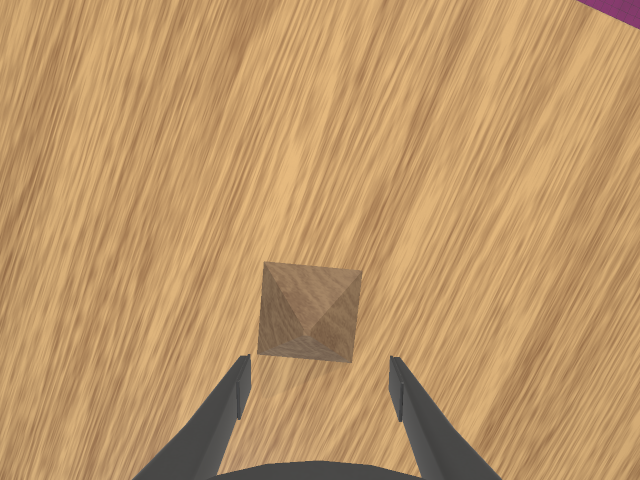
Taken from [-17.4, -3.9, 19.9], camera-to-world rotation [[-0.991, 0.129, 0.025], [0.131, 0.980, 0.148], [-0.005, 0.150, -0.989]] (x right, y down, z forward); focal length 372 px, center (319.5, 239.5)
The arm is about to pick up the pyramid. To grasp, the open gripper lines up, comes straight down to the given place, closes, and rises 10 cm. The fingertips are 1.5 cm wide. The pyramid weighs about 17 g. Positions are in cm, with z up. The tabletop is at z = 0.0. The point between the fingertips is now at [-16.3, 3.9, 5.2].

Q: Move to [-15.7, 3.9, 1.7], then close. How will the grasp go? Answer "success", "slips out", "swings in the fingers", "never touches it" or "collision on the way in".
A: slips out

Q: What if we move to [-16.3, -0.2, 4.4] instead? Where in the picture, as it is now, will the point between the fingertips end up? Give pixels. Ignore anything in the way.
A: [307, 272]

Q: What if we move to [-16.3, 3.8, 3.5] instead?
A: [319, 350]
